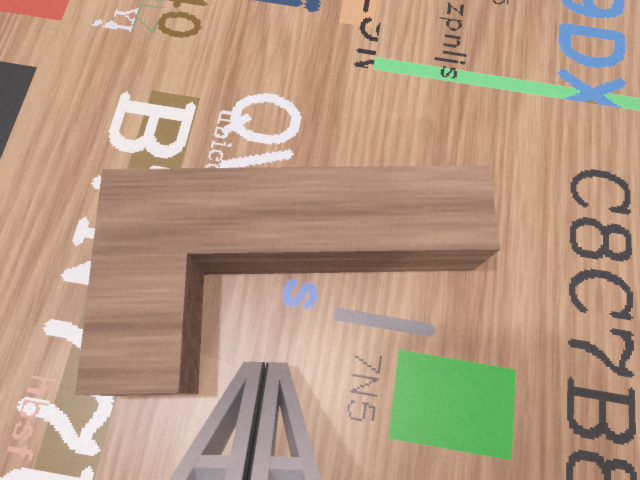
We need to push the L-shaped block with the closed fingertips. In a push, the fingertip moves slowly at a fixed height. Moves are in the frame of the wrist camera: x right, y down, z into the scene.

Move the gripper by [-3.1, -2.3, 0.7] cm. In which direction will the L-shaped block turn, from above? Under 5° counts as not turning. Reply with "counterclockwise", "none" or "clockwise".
clockwise
